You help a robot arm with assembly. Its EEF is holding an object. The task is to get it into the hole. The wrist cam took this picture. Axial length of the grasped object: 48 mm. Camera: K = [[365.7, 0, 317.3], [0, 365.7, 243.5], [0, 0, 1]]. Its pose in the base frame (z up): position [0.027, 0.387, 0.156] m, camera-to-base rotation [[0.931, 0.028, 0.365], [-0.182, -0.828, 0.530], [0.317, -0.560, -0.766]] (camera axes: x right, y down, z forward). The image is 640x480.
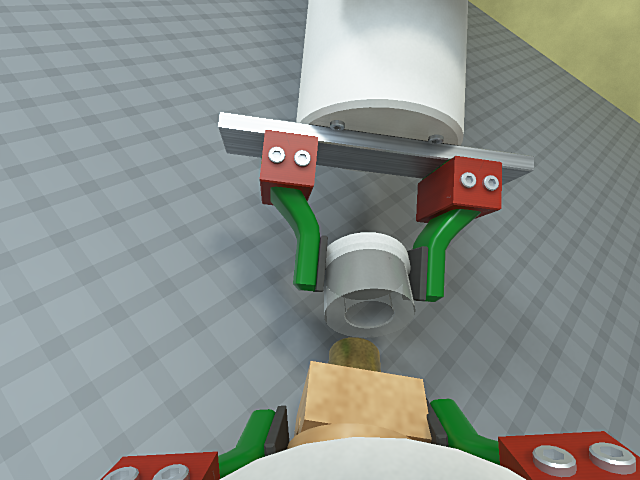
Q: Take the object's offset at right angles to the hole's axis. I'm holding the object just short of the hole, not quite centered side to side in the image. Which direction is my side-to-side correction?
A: Rightward.
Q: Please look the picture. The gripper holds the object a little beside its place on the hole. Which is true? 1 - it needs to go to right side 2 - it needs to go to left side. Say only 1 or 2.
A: 1
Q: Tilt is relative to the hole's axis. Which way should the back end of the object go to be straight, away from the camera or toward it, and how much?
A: Away from the camera, 10 degrees.
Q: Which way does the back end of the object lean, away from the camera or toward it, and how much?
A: Toward the camera, 10 degrees.
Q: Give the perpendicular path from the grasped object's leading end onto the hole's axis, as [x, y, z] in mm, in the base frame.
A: [5.5, -1.1, 1.8]
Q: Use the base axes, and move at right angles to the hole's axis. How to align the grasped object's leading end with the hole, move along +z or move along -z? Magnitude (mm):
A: 1.8 mm +z
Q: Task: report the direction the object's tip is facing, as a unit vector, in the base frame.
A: [0.34, 0.91, -0.24]
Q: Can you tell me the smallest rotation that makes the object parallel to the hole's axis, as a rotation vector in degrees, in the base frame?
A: [7, -1, 7]
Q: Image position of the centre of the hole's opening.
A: (369, 315)
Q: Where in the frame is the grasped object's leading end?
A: (354, 352)
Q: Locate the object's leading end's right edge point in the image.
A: (378, 352)
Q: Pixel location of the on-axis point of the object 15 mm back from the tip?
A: (354, 398)
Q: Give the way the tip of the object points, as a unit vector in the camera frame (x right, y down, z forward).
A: [0.08, -0.61, 0.79]
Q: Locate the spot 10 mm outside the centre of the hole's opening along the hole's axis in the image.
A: (372, 343)
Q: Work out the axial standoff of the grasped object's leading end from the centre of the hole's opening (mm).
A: 13.1
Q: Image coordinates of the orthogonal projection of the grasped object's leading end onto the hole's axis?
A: (373, 352)
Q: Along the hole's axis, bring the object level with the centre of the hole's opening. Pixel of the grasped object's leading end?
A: (351, 315)
